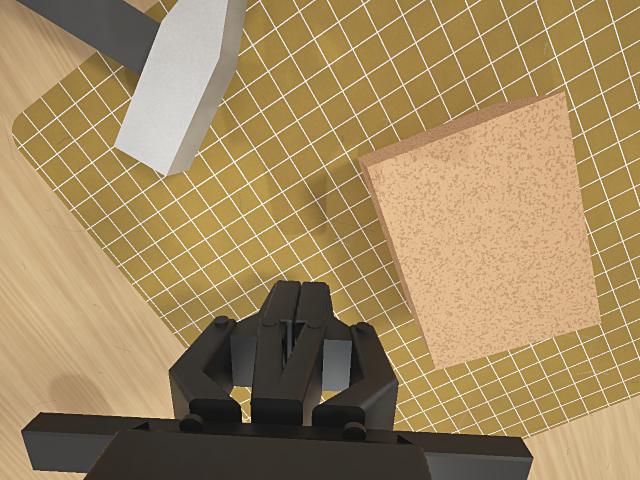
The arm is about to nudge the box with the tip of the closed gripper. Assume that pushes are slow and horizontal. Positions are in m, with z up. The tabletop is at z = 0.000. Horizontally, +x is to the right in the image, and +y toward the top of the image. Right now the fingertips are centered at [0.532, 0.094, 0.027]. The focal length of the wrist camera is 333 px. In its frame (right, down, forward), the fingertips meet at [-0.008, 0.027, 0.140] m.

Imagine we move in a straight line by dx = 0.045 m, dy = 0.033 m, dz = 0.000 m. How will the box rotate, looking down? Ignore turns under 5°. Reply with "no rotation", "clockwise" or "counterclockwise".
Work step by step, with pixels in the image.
The push goes from [301, 304] to [418, 228].
In the image, it goes mostly right.
The center of mass is at [467, 232]. Projected to the push's height, it's at [472, 236].
The push's line passes above the center of mass.
Pushing right, above the center of mass, turns it clockwise.
Answer: clockwise
